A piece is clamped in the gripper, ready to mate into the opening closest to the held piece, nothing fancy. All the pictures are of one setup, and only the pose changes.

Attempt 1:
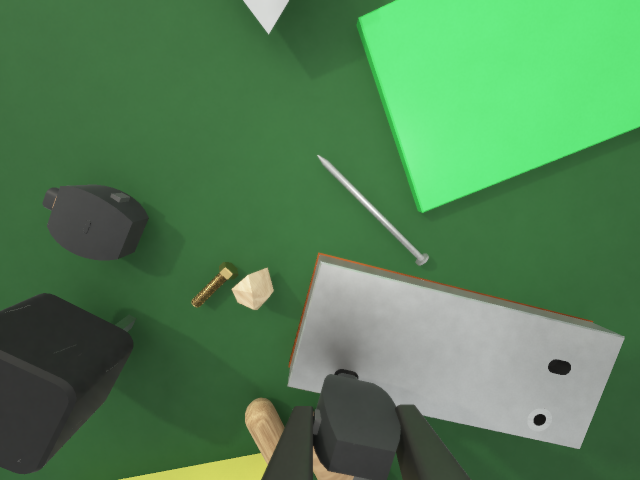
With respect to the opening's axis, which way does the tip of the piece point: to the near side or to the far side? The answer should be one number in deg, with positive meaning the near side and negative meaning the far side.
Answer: 0
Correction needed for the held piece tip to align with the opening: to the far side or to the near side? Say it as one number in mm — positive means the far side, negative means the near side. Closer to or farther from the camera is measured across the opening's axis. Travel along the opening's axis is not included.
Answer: 0
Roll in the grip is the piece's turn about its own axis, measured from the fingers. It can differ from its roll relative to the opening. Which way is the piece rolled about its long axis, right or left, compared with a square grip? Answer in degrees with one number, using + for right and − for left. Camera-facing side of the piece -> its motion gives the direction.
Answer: +14
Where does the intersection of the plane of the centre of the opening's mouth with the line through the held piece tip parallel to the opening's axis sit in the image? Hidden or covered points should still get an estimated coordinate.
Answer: (346, 376)

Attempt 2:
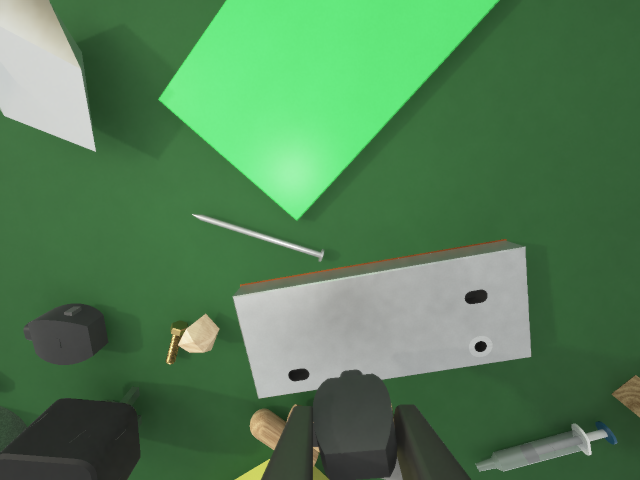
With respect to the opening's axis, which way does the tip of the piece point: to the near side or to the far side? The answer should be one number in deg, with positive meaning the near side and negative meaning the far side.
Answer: +3
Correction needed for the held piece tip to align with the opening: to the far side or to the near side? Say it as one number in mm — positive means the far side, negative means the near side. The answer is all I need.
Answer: +15
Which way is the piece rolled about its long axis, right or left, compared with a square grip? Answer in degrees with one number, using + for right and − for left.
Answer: -11
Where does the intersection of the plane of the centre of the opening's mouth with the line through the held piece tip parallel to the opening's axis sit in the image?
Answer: (347, 347)

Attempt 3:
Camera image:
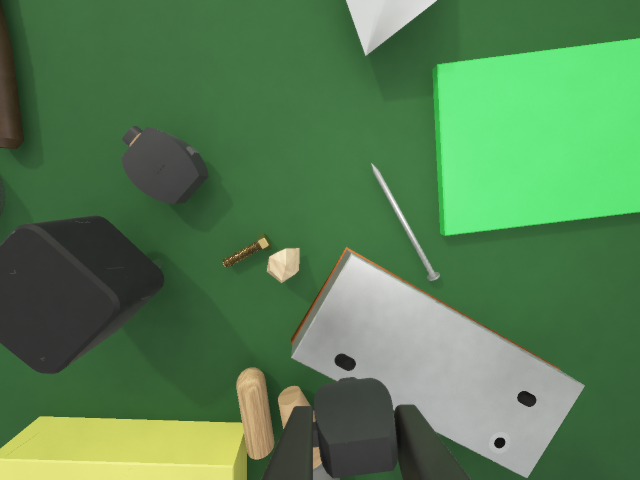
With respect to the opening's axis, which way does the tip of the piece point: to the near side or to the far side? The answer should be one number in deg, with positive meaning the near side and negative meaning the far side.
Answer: -3
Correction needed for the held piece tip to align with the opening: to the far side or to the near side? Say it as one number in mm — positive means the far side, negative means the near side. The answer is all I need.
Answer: -1
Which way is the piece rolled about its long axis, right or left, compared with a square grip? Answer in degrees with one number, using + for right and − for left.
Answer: -8
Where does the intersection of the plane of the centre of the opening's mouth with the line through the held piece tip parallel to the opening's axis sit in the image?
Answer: (343, 365)

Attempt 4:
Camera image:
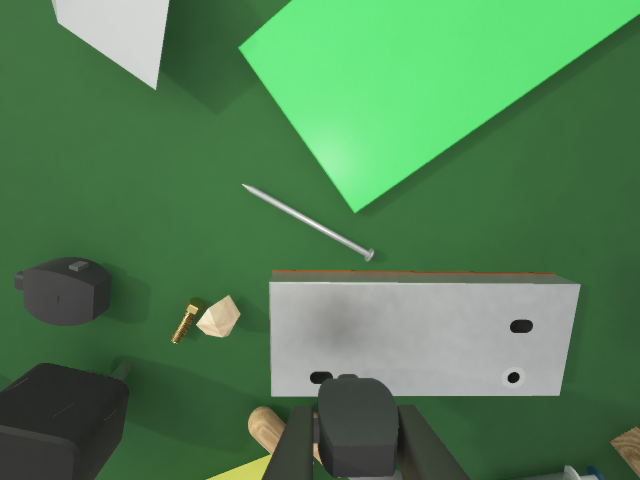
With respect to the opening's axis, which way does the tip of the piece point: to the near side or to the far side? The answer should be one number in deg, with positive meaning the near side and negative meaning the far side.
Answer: -3
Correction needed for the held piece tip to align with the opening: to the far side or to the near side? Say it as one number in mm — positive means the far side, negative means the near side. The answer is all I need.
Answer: +6
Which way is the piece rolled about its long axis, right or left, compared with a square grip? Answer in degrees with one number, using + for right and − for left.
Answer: 0
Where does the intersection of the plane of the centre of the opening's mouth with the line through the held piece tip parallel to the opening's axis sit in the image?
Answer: (345, 363)

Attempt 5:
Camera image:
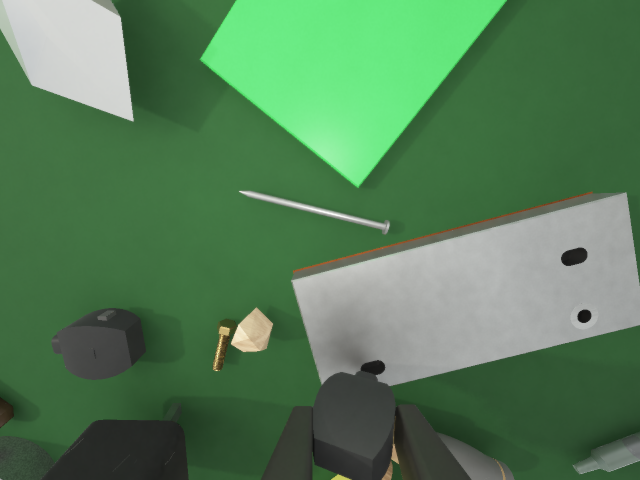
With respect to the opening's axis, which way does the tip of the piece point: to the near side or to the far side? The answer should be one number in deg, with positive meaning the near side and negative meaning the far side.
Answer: +1
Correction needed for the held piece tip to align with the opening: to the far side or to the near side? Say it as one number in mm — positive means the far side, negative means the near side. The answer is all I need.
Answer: -1
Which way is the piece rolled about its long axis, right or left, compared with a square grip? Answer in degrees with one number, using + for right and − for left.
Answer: -1
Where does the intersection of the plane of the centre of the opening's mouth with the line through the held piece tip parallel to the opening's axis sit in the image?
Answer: (365, 371)

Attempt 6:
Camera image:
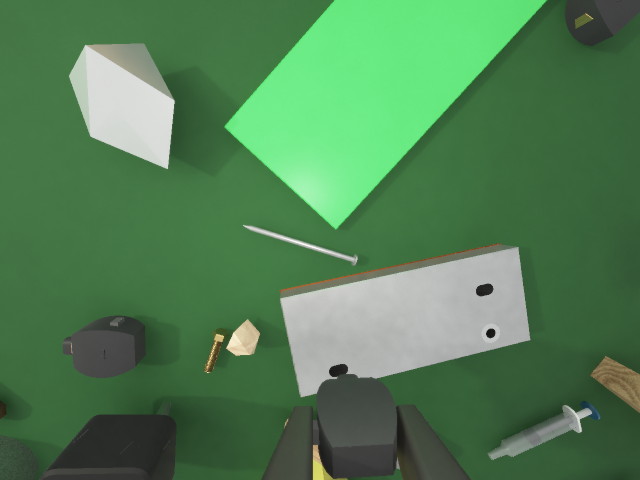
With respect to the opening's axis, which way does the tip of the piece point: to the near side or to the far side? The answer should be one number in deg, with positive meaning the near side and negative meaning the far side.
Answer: +2
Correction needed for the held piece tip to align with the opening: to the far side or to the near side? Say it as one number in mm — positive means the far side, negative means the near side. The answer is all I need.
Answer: +16
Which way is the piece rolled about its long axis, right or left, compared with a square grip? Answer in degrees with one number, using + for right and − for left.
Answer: -2
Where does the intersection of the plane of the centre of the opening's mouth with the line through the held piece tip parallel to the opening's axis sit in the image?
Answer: (335, 342)

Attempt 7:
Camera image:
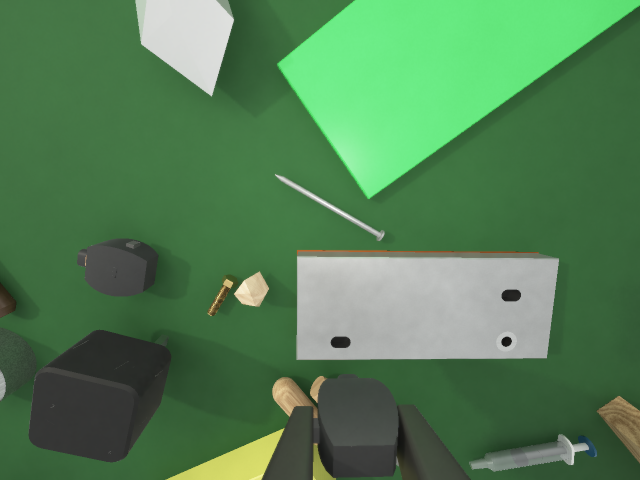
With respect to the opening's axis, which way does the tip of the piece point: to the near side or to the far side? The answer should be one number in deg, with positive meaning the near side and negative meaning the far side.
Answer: 0
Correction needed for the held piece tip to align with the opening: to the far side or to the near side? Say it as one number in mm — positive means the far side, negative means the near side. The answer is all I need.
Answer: 0
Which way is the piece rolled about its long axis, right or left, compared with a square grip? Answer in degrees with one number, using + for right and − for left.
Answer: 0
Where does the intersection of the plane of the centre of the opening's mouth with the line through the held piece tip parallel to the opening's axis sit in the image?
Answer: (340, 342)

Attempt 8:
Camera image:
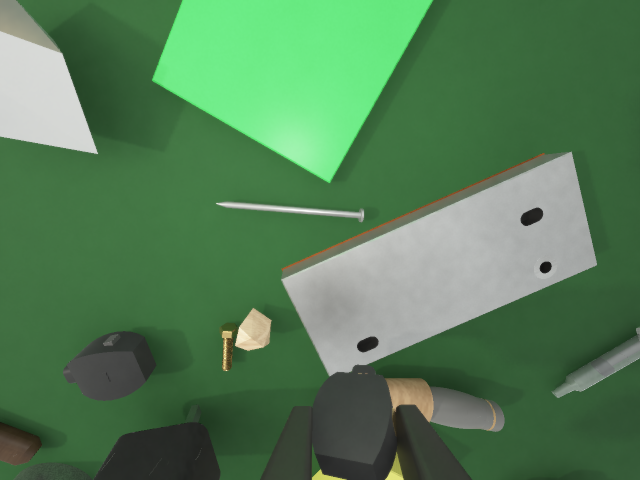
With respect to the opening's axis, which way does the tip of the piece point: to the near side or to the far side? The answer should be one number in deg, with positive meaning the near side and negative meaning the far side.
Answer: +6
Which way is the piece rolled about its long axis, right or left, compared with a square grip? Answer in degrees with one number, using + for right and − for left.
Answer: -16
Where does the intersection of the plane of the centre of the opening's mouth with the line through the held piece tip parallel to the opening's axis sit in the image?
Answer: (356, 345)
